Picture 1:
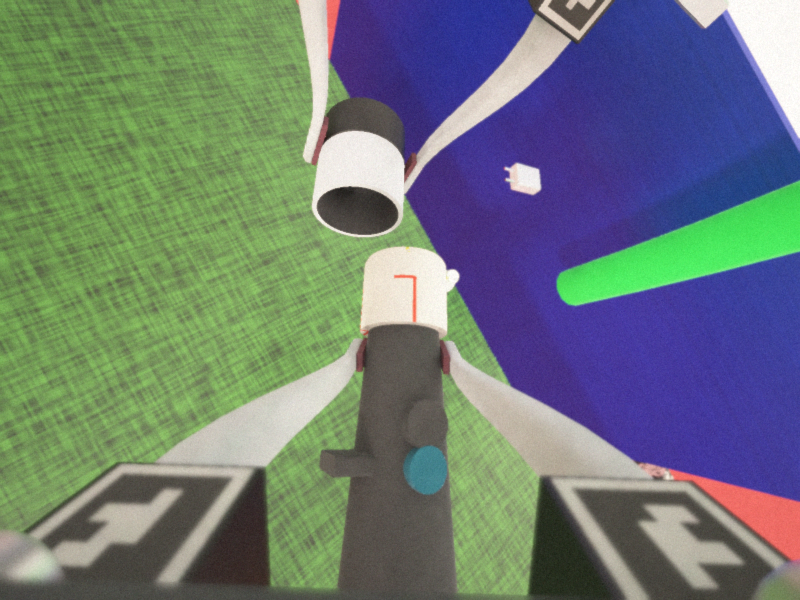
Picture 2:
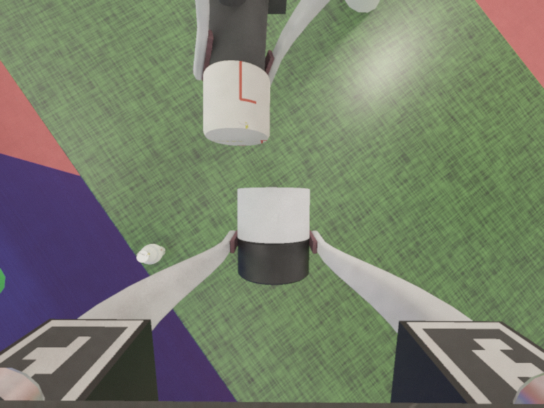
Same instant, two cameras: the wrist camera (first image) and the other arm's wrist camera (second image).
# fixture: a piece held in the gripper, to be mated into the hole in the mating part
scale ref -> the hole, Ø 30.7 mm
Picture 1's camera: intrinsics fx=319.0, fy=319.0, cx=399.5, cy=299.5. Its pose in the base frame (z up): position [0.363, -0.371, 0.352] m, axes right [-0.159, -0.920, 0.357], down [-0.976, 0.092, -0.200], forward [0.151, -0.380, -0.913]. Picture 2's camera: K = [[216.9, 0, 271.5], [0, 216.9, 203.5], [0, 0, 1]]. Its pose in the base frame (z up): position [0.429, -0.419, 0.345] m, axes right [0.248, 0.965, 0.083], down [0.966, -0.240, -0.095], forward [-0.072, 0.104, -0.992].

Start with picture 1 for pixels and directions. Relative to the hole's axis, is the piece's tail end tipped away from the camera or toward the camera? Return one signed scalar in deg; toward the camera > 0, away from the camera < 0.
0

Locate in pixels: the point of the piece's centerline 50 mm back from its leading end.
(401, 417)

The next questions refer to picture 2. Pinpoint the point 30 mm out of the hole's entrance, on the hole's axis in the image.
(273, 126)

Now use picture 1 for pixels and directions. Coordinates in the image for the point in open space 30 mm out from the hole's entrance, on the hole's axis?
(351, 286)

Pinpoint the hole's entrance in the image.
(358, 213)

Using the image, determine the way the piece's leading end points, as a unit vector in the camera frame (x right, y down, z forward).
[0.03, -0.94, 0.34]

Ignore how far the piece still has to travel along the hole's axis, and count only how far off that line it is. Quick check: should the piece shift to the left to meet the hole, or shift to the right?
It should shift to the left.

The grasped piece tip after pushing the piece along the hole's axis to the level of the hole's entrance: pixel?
(406, 212)

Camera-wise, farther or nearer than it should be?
Nearer

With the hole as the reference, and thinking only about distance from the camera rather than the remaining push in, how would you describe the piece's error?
Closer to the camera than the target

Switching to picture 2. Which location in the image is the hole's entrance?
(273, 189)

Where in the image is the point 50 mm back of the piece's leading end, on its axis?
(237, 21)

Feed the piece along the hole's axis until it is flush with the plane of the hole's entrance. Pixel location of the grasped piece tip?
(237, 188)

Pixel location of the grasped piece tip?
(237, 138)

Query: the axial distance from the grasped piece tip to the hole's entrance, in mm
21.9 mm

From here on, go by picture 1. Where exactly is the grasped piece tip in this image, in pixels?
(405, 265)
